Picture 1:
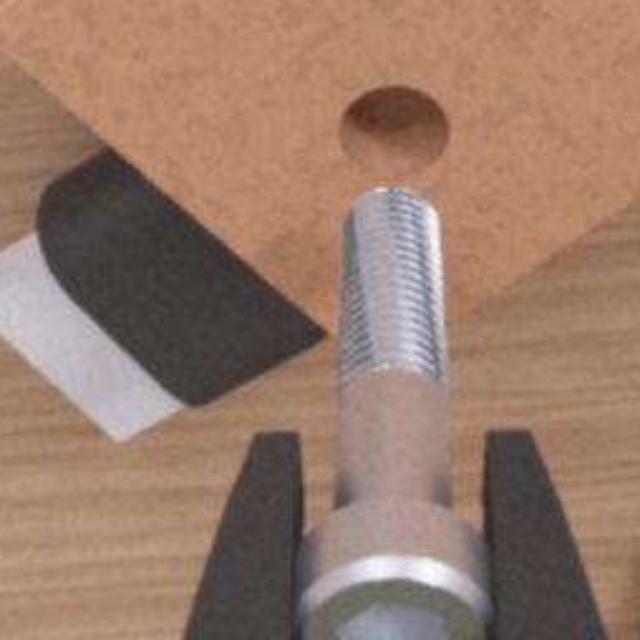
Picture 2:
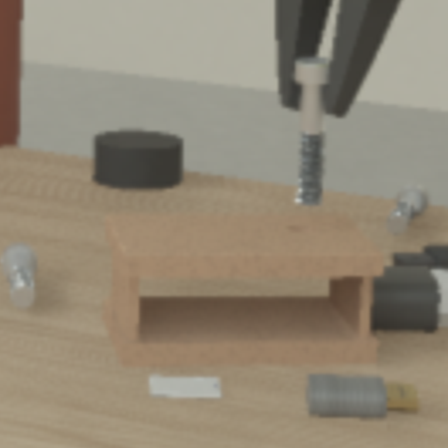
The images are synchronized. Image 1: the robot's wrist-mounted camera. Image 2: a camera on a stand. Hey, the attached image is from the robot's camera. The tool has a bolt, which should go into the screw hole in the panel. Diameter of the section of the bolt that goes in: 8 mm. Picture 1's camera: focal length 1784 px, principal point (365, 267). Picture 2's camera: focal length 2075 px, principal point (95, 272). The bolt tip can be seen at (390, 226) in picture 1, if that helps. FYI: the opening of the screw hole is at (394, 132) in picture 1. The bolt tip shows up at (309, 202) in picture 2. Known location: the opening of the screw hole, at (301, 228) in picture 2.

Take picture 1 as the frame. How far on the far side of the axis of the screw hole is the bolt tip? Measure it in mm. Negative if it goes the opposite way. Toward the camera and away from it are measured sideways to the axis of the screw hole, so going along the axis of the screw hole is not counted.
4

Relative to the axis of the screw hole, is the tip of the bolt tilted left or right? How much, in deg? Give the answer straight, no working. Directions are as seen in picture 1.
Right, 1°

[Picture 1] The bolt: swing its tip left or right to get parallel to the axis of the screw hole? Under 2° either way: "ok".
ok

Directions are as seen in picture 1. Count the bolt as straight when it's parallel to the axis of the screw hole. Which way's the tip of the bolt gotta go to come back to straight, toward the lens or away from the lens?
Toward

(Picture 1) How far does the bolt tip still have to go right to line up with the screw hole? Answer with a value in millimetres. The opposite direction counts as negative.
1

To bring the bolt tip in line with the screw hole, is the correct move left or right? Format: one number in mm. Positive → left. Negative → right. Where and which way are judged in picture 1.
-1
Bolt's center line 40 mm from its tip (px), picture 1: (393, 582)
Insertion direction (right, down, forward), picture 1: [-0.01, -0.62, 0.79]
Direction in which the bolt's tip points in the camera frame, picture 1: [0.01, -0.57, 0.82]
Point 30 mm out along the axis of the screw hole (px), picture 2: (306, 133)
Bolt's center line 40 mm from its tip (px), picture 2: (314, 76)
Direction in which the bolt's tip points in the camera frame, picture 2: [-0.01, 0.95, 0.33]
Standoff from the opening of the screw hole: 8 mm
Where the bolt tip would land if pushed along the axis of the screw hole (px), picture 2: (308, 226)
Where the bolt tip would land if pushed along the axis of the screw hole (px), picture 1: (389, 172)
